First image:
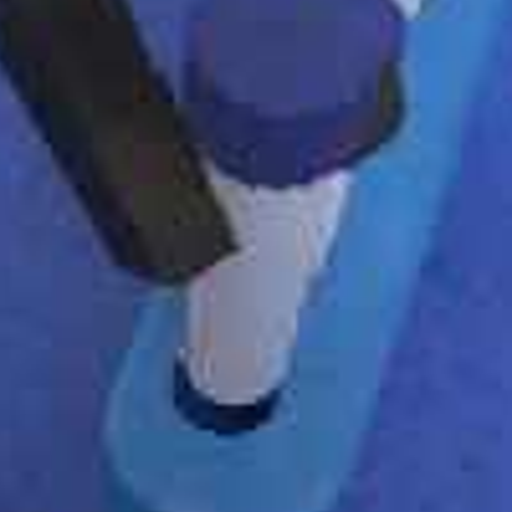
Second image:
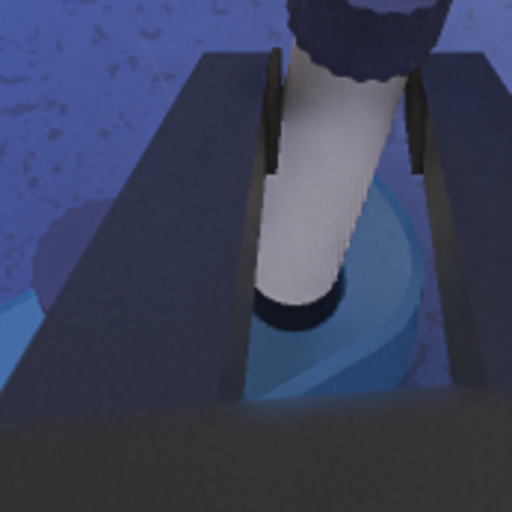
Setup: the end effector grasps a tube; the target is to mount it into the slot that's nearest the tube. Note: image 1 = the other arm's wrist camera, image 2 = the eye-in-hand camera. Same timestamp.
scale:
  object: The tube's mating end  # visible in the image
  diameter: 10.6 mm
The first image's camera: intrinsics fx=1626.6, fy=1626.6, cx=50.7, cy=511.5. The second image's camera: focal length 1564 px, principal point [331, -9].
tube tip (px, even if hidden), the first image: [234, 358]
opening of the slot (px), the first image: [226, 385]
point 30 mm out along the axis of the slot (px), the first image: [261, 223]
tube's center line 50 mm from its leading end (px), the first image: [274, 118]
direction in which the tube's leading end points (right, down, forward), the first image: [0.05, 0.26, 0.97]
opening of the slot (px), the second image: [294, 281]
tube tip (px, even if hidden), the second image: [291, 263]
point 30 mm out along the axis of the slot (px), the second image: [286, 185]
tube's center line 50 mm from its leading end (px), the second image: [360, 26]
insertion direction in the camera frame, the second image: [0.01, 0.48, 0.88]
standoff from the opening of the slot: 5.8 mm
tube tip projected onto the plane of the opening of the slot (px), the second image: [293, 279]
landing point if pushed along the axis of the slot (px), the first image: [228, 386]

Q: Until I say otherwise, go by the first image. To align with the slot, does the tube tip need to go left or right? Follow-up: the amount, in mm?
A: left, 0.3 mm

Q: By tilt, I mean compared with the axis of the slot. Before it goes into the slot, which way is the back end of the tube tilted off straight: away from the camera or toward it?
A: The back end is tilted 10° toward the camera.

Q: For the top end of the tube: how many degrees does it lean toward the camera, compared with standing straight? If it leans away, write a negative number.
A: +10°

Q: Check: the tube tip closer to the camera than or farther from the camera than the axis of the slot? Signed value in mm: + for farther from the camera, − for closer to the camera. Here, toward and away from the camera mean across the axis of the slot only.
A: -0.1

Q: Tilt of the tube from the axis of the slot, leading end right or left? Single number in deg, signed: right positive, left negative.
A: 1

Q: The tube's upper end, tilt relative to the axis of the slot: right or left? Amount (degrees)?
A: left, 1 degree

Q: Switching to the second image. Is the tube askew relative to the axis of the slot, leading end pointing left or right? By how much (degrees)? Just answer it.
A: left, 9 degrees

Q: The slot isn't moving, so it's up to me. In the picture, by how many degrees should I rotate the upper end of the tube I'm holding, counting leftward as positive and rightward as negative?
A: 9°

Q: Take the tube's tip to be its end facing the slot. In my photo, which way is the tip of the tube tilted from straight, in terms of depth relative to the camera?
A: Toward the camera

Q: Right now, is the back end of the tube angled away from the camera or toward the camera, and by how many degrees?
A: Away from the camera, 4 degrees
